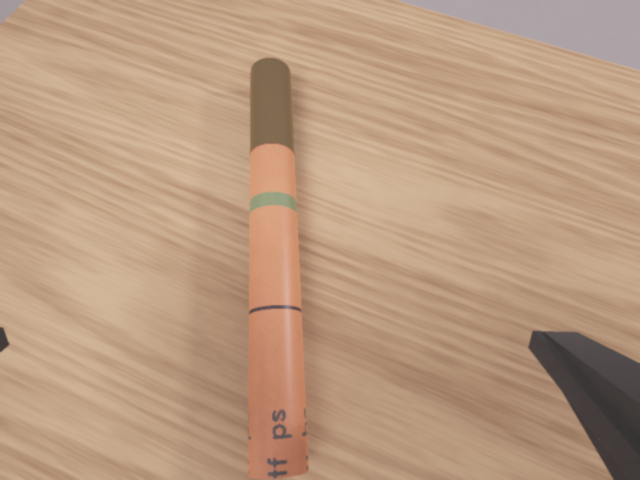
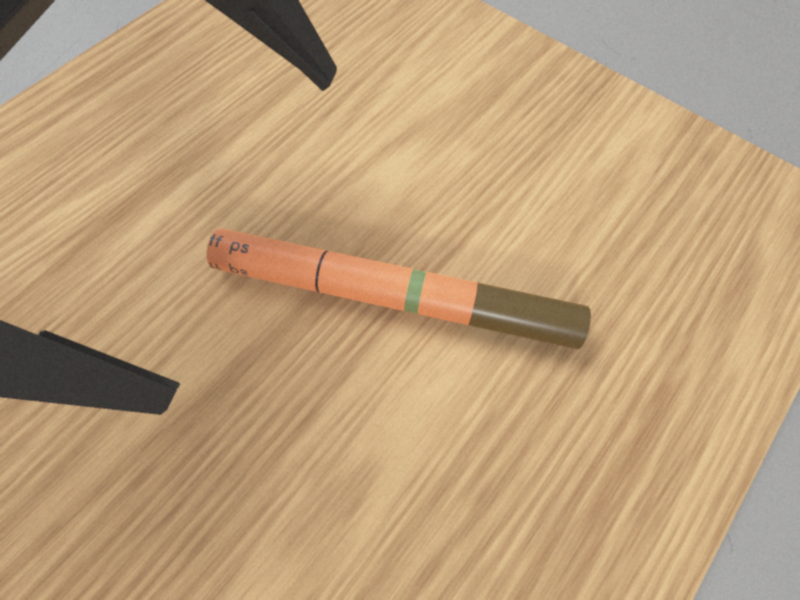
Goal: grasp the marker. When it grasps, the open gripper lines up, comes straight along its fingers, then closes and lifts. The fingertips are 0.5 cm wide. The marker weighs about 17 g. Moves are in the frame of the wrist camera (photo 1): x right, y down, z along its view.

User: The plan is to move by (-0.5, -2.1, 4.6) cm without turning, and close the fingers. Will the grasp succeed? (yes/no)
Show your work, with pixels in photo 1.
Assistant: Open fingertips: (104, 237) and (438, 239)
Their height above the table: 1.0 cm
Way in: clear.
The fingers overlap it by 1.0 cm from their tips.
Width at the pads: 1.5 cm
Once gripped, the pads press on it about 5° from head-on.
Weight: about 17 g
Center of mass: (273, 231)
The pads can hold that.
Answer: yes

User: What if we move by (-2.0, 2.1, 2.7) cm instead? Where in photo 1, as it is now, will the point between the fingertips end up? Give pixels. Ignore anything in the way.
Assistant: (209, 389)

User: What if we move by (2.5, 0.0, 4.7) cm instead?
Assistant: (363, 301)
